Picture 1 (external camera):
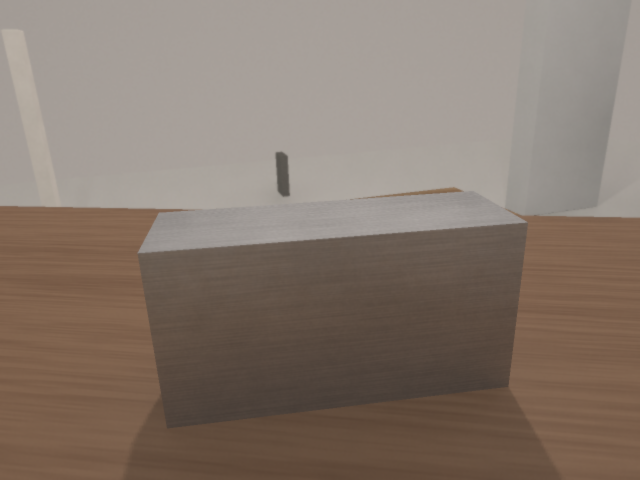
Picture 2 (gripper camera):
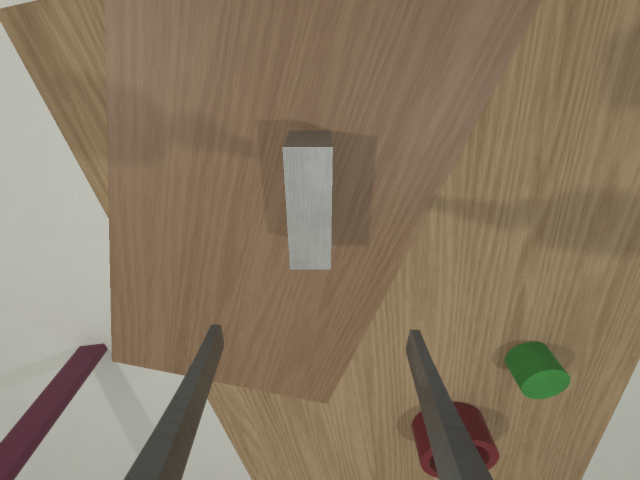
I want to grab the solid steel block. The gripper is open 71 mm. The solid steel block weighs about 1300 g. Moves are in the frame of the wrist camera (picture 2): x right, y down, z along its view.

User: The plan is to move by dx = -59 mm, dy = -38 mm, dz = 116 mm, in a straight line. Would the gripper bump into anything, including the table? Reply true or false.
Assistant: false
